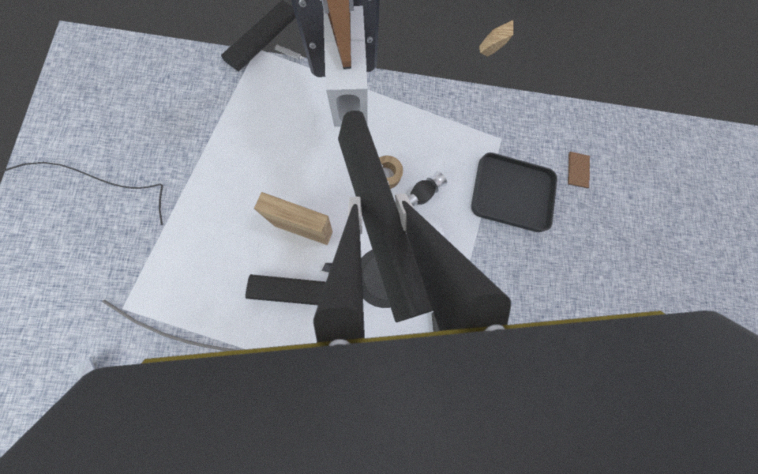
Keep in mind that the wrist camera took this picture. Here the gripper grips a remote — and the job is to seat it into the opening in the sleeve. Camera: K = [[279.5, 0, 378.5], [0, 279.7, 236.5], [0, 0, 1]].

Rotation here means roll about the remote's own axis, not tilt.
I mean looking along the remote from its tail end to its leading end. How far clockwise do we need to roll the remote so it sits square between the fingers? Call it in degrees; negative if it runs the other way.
-17.4

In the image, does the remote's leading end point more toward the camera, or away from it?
away

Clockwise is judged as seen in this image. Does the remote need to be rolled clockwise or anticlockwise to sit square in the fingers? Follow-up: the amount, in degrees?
anticlockwise, 17.4°

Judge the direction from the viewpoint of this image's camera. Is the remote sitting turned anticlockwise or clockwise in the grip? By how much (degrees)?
clockwise, 17.4°

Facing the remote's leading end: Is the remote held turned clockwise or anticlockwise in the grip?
anticlockwise
